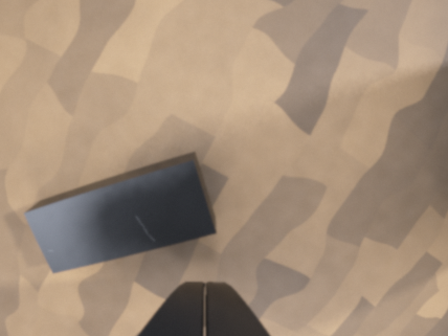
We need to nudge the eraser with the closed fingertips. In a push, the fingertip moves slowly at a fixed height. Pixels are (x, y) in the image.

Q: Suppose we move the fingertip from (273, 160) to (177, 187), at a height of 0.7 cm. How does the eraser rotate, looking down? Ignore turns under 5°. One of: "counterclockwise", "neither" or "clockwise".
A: neither
